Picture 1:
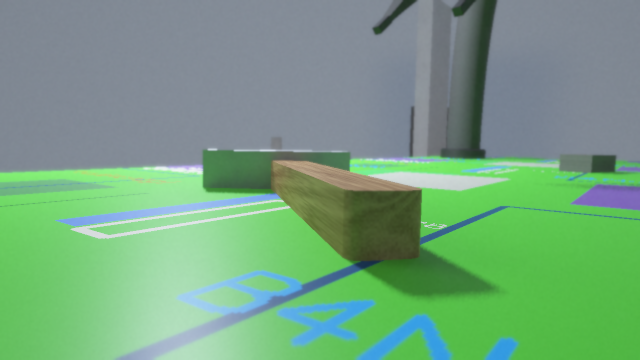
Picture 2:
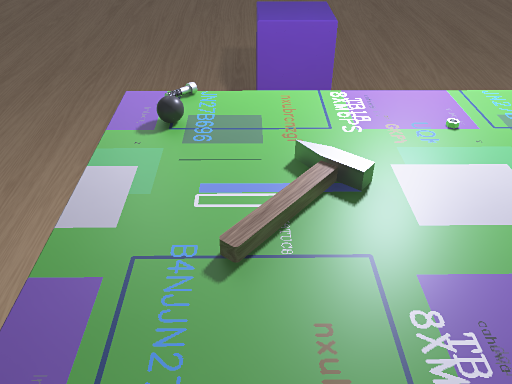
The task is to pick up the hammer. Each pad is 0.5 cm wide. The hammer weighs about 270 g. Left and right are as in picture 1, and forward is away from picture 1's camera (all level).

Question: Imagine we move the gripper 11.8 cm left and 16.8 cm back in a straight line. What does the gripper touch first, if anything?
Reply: Nothing
